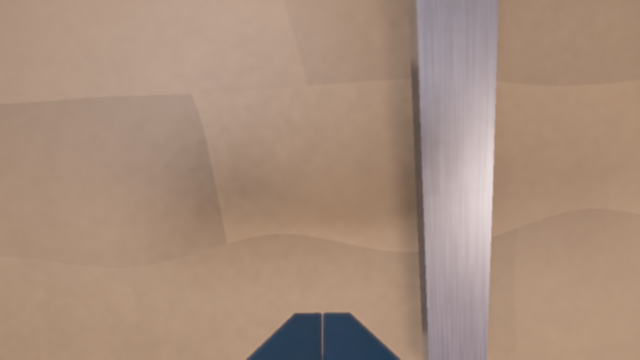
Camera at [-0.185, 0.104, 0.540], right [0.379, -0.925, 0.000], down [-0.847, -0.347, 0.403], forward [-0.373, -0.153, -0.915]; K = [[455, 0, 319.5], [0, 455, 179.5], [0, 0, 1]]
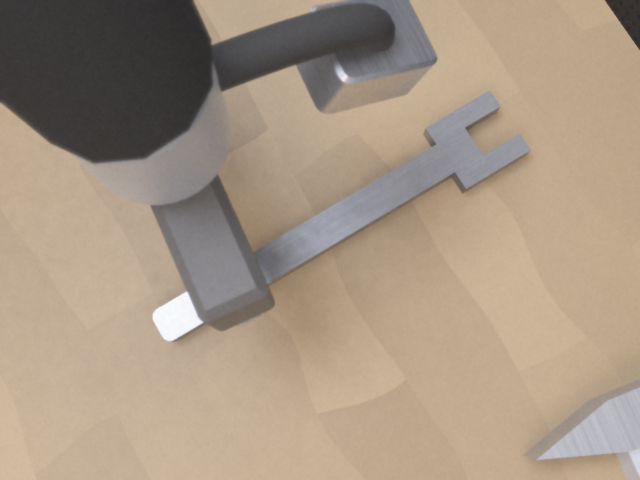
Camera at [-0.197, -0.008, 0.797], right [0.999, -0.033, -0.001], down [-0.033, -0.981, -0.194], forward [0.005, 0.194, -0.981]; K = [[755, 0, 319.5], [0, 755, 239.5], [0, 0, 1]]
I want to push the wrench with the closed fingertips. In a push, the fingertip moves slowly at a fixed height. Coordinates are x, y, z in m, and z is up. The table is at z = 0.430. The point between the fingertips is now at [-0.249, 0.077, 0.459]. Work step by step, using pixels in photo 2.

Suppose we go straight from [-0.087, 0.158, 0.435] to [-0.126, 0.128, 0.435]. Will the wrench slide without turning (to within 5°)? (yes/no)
Center of mass: [354, 214]
Path: [524, 53] to [452, 110]
Looking along the push, its line passes 0.010 m right of the center of mass.
The fingertip meets that side 70° from head-on, so it slides along it, and the force ends up near the center of mass.
Answer: yes
